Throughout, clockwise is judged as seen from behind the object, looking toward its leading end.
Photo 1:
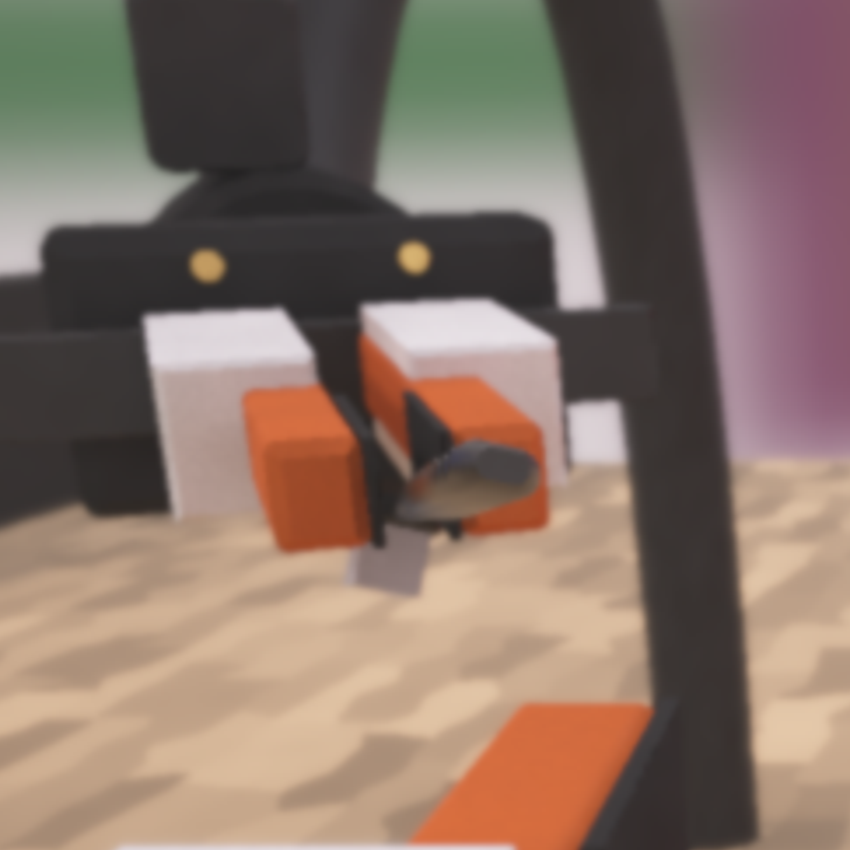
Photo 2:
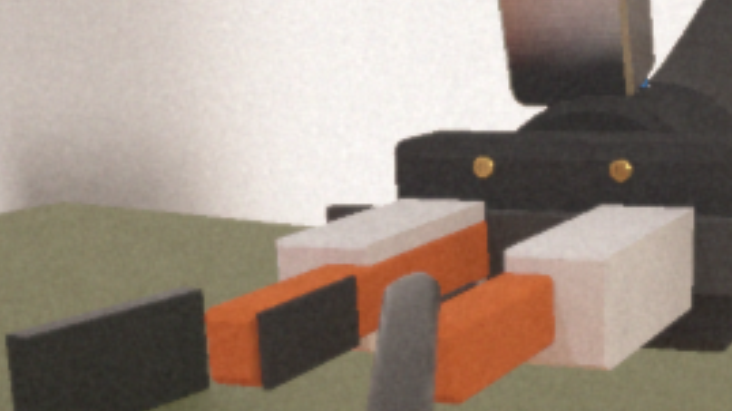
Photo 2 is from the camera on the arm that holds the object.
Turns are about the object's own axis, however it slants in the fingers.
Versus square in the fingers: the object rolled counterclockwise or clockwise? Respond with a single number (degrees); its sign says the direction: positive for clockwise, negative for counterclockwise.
-18
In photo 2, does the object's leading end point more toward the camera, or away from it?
Away
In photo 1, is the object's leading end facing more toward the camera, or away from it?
Toward
